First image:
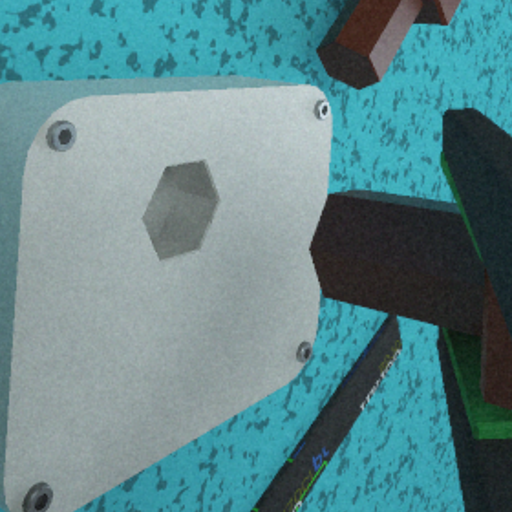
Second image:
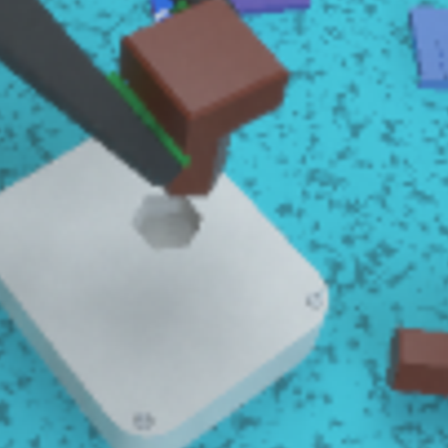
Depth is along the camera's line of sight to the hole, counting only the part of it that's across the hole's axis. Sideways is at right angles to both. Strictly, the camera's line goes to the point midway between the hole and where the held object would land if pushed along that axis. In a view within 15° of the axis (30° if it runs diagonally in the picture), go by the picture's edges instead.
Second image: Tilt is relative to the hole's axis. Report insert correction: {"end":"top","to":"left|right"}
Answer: {"end":"top","to":"left"}
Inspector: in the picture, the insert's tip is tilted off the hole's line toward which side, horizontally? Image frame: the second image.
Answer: Left
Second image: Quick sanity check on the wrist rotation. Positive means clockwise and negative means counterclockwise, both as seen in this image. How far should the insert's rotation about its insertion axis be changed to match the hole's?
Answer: -4°
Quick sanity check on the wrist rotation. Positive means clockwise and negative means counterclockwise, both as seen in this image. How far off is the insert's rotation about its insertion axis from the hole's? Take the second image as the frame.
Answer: 4°
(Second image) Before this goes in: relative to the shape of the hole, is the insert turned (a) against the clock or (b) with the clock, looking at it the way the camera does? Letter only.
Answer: b
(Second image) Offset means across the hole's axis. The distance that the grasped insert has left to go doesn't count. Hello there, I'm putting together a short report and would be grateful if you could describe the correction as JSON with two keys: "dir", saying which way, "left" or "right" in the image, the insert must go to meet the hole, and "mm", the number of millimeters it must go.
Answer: {"dir": "left", "mm": 4}
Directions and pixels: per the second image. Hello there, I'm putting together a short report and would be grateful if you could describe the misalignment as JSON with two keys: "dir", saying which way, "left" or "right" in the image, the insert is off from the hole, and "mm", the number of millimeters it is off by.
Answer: {"dir": "right", "mm": 4}
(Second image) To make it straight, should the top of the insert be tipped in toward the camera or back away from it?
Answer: It should be tipped 2 degrees in toward the camera.
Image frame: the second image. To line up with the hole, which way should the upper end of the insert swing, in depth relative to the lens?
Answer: Toward the lens
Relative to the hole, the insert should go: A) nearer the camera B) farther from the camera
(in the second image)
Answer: B
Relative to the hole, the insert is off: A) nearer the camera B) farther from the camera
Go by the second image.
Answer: A
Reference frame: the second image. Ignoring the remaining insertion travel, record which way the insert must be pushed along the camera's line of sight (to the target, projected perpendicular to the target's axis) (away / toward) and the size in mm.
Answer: Away, 4 mm
